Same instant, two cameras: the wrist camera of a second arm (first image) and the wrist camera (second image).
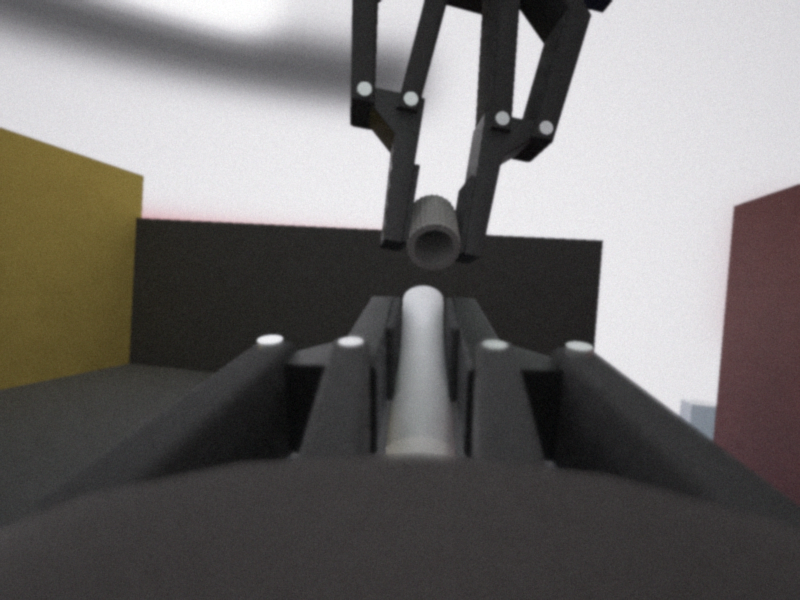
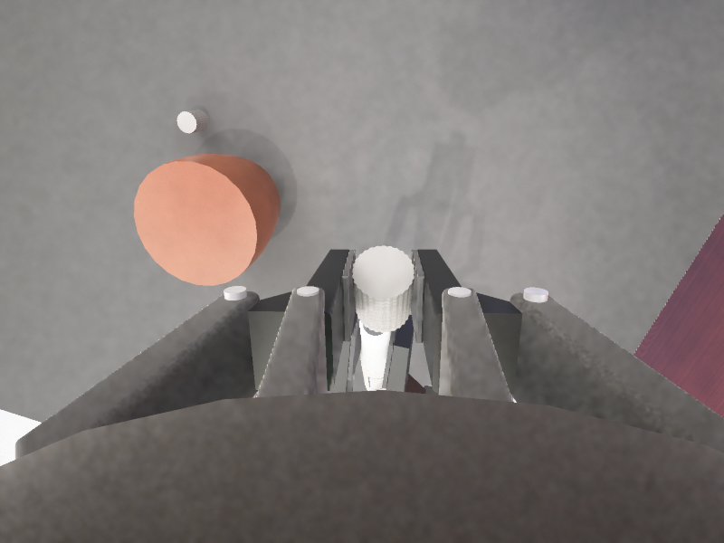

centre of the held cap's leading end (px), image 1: [433, 247]
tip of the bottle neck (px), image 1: [423, 300]
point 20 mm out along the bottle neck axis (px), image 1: [423, 257]
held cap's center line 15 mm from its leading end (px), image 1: [432, 225]
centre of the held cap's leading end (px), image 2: [383, 307]
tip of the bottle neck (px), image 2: [375, 323]
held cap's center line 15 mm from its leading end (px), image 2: [383, 283]
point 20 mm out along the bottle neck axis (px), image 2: [374, 303]
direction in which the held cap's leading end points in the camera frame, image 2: [0.04, 0.53, 0.85]
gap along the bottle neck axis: 23 mm
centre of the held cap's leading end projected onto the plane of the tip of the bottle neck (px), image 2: [382, 329]
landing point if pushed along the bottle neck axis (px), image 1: [434, 296]
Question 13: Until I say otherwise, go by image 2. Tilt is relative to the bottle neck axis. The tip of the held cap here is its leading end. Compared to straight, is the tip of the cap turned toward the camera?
Yes
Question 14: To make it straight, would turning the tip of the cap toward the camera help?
No
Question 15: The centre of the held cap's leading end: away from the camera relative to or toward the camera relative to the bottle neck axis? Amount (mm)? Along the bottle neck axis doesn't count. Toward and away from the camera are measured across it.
2 mm toward
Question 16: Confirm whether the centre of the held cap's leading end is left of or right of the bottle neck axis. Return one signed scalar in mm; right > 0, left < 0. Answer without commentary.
+3
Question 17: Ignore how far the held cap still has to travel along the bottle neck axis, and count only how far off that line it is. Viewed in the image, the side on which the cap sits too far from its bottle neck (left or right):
Right
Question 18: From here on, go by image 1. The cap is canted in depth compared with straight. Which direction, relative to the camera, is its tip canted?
Toward the camera
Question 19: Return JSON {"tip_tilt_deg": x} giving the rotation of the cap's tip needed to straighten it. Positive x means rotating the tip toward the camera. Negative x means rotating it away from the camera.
{"tip_tilt_deg": -6}
